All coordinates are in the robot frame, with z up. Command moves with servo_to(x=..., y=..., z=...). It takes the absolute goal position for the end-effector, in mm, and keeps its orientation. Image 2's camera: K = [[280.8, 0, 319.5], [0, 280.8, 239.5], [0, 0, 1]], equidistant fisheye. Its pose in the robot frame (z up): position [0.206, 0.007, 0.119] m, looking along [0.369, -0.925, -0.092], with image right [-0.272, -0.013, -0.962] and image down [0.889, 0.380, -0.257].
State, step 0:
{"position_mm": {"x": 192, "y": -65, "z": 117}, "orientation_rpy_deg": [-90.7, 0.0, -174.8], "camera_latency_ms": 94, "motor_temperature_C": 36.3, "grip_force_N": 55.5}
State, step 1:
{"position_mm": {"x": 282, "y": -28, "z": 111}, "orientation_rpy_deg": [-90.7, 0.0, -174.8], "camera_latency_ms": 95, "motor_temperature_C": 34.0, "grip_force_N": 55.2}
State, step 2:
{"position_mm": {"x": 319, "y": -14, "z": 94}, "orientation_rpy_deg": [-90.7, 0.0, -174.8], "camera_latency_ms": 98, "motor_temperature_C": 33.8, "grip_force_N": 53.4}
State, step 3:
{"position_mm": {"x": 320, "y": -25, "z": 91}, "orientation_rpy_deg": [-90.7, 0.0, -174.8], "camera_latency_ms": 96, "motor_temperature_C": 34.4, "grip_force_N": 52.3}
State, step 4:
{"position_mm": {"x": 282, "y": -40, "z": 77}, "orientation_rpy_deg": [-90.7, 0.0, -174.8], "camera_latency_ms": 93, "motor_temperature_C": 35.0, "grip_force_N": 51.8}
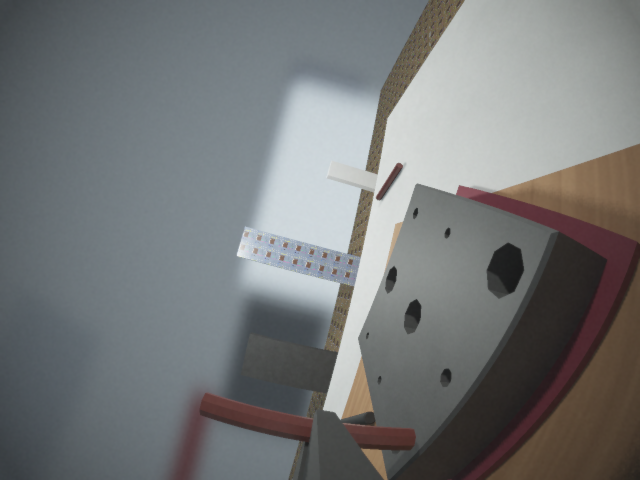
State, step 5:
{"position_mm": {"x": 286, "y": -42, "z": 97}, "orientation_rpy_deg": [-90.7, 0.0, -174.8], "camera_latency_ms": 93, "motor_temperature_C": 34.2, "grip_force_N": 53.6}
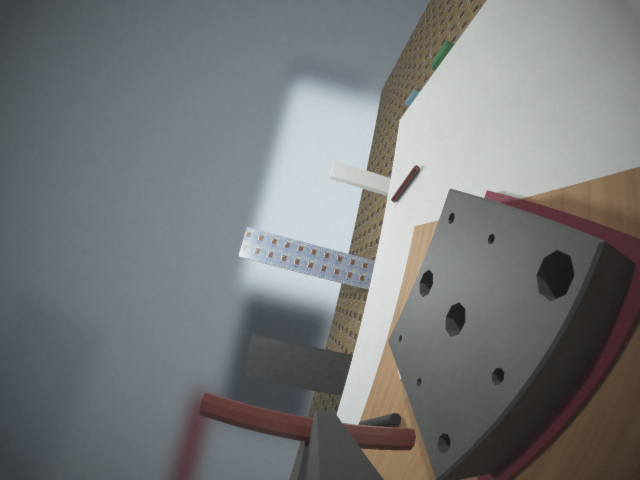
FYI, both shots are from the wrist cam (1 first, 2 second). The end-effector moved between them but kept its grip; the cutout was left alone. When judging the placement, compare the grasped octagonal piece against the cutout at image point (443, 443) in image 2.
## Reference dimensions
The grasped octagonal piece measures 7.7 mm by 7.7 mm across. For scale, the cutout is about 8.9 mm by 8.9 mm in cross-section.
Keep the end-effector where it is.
servo_to(x=286, y=-42, z=97)

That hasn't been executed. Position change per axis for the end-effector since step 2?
{"x": -33, "y": -28, "z": 3}
